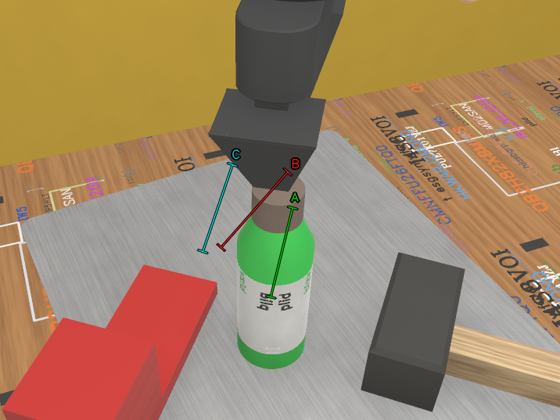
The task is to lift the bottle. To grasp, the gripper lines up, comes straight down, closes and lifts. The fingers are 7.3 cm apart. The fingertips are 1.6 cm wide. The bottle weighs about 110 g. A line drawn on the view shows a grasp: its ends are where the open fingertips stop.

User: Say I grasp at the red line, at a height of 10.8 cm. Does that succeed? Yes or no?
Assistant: Yes
